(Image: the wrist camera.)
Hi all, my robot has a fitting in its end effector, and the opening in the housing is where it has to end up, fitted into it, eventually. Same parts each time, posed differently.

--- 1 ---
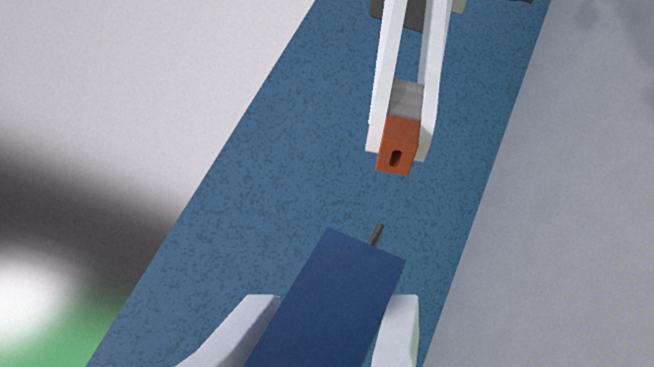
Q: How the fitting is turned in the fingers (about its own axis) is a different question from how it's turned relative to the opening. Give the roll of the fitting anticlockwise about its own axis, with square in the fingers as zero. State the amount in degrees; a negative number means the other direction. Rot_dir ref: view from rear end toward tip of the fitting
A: -12.9
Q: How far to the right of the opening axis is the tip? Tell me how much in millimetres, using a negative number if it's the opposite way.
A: -1.3
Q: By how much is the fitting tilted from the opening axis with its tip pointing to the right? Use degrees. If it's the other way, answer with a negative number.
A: 17.0

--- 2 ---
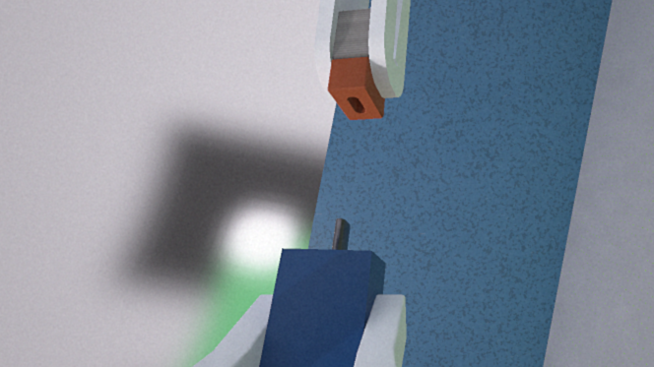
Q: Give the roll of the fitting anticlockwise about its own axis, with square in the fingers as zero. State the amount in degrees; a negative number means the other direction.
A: 0.0
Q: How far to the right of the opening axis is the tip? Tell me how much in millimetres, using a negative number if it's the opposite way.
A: -0.2
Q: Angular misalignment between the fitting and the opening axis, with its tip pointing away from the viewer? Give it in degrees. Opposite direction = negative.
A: -0.9
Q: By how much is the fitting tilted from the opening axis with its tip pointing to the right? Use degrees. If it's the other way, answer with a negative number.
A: 1.4

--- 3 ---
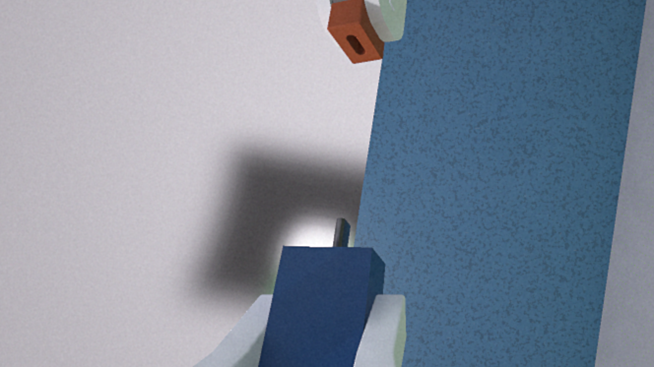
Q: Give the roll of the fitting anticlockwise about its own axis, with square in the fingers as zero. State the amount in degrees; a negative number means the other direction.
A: 0.0
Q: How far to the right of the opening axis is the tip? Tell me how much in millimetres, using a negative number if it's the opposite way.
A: 2.4
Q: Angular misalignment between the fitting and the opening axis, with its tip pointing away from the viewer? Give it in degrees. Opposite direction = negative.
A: 0.6
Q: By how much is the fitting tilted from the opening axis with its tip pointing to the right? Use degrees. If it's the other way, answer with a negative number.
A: 0.9

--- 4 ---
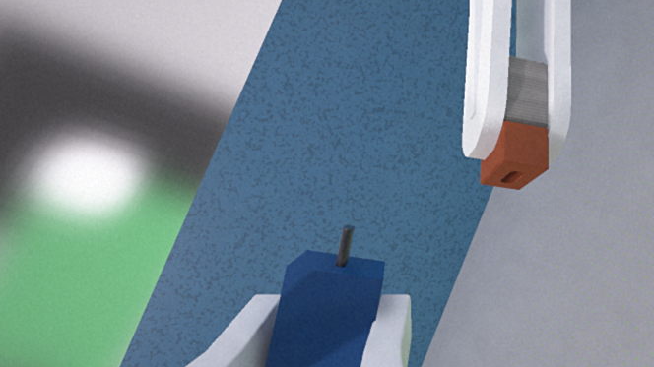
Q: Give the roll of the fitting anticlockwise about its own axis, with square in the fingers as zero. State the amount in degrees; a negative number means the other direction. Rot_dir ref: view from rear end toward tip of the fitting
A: -8.7
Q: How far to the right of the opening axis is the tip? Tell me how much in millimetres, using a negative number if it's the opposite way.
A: -31.5
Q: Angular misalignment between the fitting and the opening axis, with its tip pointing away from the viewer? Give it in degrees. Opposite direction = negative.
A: -16.4
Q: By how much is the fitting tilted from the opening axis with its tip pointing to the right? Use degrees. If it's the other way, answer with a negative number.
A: 4.0

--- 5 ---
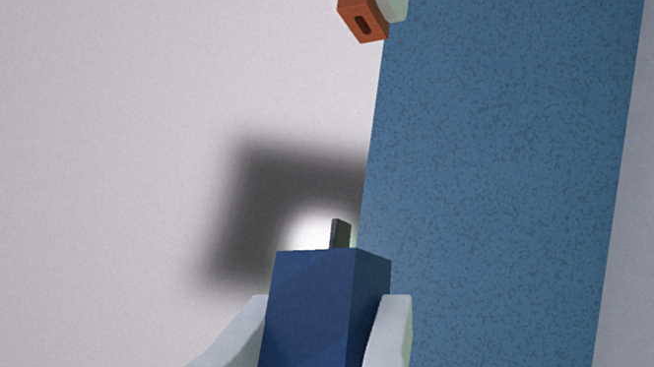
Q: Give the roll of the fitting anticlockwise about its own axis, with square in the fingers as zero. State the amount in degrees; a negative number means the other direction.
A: 14.6
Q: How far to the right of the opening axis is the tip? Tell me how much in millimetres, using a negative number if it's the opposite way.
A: 0.1
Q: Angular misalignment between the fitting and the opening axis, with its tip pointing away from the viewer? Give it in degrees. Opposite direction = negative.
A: -0.1
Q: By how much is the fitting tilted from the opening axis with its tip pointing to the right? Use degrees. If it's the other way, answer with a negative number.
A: 0.2

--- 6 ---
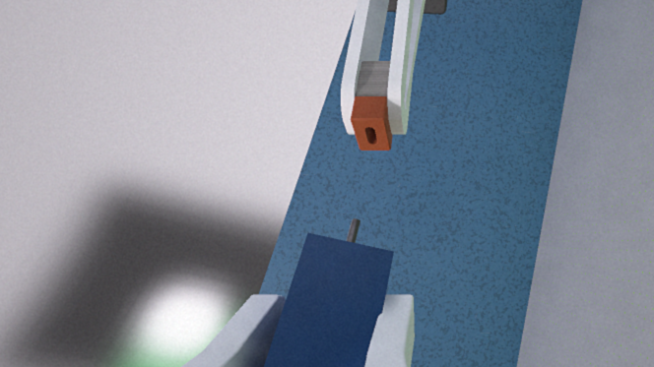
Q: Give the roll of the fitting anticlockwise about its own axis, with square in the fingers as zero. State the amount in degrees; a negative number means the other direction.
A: -19.4
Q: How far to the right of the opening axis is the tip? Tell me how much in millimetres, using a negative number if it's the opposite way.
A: -0.8
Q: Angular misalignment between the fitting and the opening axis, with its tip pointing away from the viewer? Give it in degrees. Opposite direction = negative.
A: -2.6
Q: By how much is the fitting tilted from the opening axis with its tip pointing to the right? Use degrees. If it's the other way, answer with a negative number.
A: 5.3

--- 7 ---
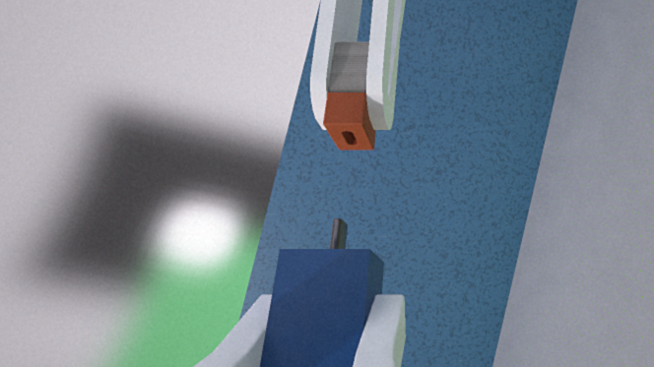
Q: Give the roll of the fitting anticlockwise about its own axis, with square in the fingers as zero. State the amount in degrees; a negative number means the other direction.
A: 0.0
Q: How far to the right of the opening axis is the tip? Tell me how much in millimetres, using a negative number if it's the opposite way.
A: 0.0
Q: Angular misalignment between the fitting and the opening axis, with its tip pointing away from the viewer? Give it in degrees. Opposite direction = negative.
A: 0.0
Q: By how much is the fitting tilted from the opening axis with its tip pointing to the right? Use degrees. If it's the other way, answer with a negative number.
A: 0.0

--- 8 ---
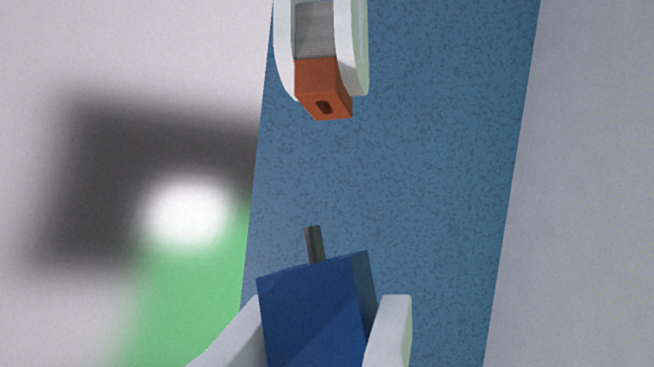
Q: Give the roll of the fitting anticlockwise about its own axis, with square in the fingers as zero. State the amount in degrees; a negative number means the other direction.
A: -1.6
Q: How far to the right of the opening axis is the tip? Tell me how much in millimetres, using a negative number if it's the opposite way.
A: -2.9
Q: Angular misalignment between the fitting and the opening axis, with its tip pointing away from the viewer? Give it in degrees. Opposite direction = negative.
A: -5.4
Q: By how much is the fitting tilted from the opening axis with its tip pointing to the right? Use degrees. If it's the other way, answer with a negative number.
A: -8.9
